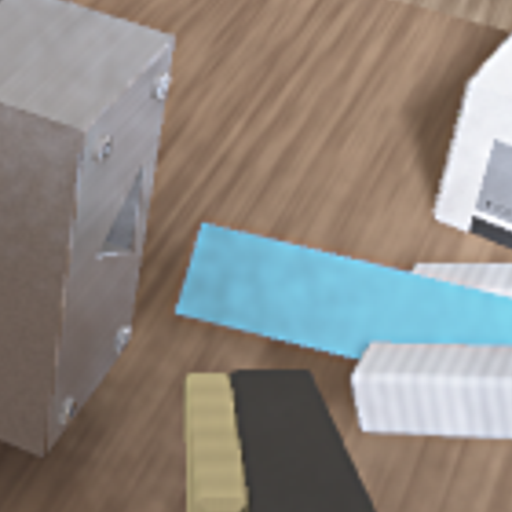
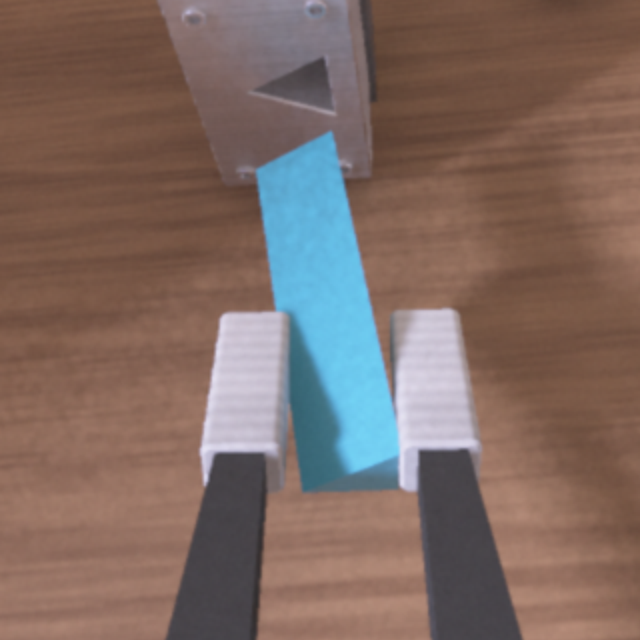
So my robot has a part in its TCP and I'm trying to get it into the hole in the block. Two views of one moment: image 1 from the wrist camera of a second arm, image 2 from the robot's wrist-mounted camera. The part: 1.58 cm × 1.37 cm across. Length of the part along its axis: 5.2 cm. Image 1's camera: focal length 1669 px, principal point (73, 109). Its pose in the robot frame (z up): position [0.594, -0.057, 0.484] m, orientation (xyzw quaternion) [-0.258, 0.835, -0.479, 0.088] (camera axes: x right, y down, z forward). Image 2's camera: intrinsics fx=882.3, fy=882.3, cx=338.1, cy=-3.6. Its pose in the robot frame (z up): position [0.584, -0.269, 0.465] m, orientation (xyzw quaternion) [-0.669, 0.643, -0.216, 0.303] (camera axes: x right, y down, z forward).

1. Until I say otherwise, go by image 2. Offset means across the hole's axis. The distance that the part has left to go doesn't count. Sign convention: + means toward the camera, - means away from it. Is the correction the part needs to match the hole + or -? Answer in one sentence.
The correction is +.
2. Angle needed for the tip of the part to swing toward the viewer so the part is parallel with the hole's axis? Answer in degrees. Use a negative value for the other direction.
+2
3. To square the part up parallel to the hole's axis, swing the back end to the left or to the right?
left
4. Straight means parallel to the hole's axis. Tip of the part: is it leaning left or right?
Left.
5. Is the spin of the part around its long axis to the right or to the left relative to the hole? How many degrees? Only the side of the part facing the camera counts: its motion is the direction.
5° right
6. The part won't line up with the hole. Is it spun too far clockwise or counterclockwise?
It's spun 5° too far clockwise.
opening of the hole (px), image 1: (125, 222)
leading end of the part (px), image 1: (188, 281)
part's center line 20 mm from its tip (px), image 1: (319, 314)
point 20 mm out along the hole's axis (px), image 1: (249, 267)
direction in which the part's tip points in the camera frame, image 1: [-0.96, -0.22, 0.19]
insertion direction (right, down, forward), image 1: [-0.89, -0.31, 0.32]
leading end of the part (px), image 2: (307, 161)
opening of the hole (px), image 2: (303, 88)
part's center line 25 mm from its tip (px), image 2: (332, 292)
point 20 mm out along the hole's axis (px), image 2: (301, 185)
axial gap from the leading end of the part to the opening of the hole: 11.2 mm
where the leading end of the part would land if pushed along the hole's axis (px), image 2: (308, 109)
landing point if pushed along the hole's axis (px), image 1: (120, 256)
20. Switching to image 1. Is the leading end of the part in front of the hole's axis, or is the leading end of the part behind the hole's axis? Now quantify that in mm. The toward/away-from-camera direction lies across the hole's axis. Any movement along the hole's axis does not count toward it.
4.0 mm behind
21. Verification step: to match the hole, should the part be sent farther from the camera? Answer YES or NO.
NO
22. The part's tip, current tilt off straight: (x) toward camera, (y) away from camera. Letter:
x
